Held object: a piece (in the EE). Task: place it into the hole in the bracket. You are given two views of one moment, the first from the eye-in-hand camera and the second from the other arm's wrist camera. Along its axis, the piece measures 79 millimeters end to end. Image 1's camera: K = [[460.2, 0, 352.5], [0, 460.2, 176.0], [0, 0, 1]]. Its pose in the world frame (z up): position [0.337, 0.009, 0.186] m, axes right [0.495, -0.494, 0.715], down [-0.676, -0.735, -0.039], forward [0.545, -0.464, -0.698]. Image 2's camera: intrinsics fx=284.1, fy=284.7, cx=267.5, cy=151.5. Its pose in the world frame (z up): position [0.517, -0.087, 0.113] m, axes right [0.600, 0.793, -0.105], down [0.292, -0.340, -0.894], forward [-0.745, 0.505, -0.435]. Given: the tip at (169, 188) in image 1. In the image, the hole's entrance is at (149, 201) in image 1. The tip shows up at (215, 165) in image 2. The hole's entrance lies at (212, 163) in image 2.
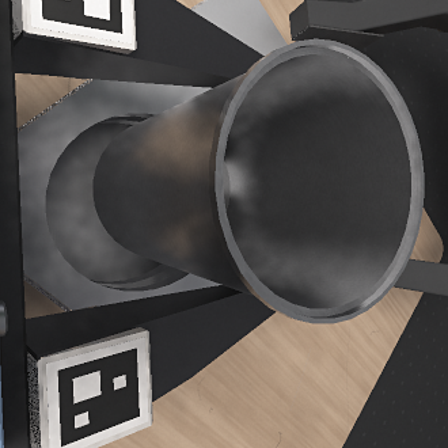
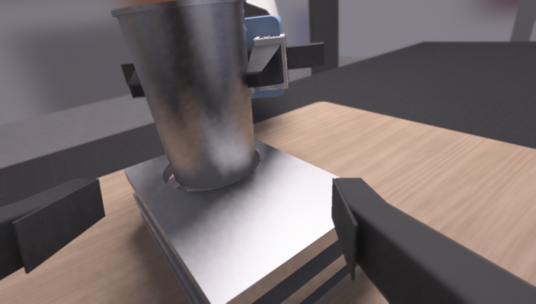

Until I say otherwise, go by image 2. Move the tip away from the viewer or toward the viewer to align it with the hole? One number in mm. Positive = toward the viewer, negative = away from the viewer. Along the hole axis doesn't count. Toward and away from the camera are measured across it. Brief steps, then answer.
Image 2: tip at (215, 165), hole at (212, 163)
Image 1: tip at (169, 188), hole at (149, 201)
Let g be the gap along the axis, d the offset away from image 2's camera, and s the offset to the right in image 2
s ≈ 1.5 mm
In image 2 it looks -1.6 mm out along the axis: 0.9 g + 0.44 d = -1.6
In image 1 it looks 5.9 mm out along the axis: 0.37 g - 0.86 d - 0.36 s = 5.9
Solving: g = 1.6 mm, d = -6.8 mm
So: -6.8
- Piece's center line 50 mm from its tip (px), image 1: (258, 184)
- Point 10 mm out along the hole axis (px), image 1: (162, 201)
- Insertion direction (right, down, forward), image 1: [-0.71, 0.04, 0.70]
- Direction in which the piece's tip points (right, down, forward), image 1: [-0.71, 0.04, 0.70]
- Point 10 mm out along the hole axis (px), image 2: (208, 148)
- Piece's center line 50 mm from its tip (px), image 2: (196, 73)
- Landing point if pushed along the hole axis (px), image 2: (216, 168)
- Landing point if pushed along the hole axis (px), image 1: (167, 188)

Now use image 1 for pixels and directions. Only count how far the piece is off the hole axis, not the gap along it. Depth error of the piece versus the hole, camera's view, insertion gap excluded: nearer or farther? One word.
farther

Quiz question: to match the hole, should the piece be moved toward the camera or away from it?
Toward it
